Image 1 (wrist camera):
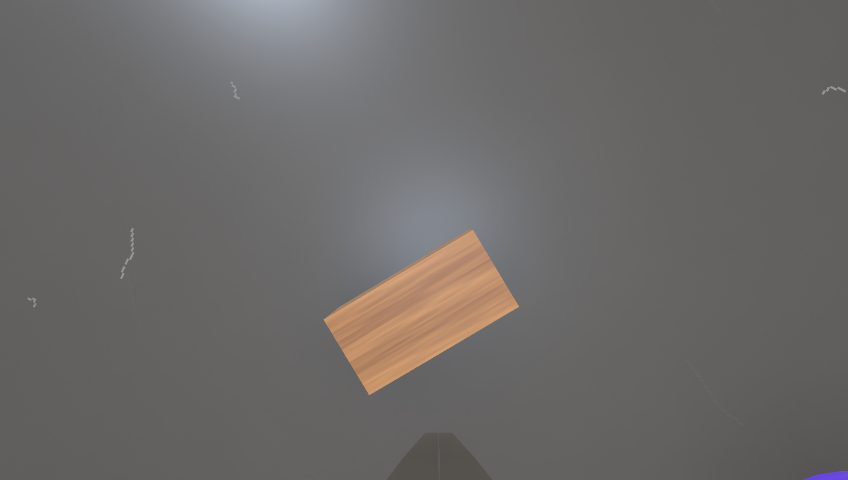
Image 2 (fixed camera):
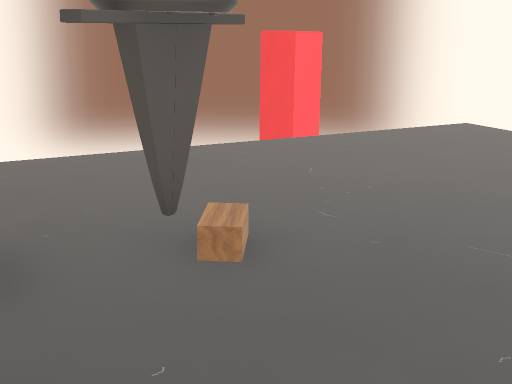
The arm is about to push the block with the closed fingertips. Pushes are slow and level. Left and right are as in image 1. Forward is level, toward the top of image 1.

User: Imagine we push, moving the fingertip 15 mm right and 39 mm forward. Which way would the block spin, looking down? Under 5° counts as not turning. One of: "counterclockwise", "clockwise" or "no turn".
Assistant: counterclockwise
